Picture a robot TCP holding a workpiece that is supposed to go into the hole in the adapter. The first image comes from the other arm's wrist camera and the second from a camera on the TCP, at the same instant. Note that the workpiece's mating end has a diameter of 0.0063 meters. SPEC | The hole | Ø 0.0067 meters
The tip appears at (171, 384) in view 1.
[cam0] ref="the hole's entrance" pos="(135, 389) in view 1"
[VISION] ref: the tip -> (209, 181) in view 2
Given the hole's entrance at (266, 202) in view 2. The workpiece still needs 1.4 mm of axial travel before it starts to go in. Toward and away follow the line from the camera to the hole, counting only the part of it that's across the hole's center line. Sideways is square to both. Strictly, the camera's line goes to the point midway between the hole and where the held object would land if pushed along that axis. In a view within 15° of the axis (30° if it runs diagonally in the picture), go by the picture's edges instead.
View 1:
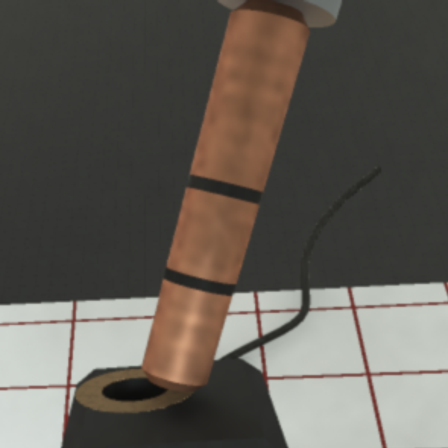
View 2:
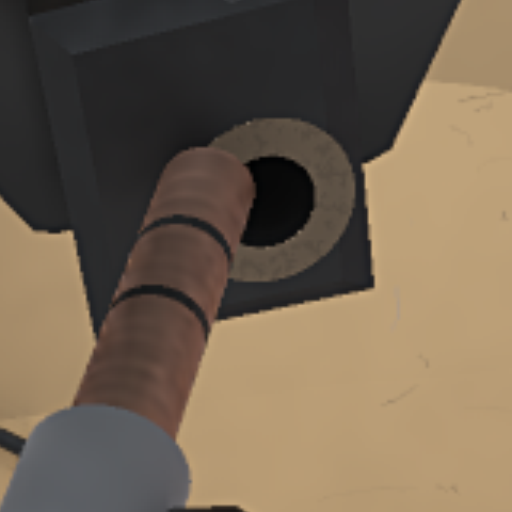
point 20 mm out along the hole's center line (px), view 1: (120, 165)
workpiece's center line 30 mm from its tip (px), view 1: (273, 8)
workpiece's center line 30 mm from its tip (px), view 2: (106, 471)
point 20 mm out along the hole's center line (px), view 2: (307, 336)
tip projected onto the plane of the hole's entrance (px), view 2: (207, 173)
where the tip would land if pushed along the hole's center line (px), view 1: (172, 398)
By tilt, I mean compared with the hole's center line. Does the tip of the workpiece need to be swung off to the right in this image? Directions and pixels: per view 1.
Yes.
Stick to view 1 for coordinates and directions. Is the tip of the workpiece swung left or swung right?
It's swung left.
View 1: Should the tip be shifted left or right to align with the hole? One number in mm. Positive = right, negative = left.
-3.5
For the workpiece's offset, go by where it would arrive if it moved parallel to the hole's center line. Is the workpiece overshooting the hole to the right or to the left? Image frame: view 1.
right
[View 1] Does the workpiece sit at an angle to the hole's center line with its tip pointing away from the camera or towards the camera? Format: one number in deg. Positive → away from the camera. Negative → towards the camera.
-7
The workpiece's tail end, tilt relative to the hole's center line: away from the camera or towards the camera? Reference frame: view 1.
away
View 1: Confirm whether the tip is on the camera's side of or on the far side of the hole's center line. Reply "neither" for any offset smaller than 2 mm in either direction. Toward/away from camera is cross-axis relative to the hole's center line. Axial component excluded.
camera's side
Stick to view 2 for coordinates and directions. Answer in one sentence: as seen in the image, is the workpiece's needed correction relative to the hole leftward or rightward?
Its needed correction is rightward.
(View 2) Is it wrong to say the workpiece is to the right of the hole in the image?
Yes
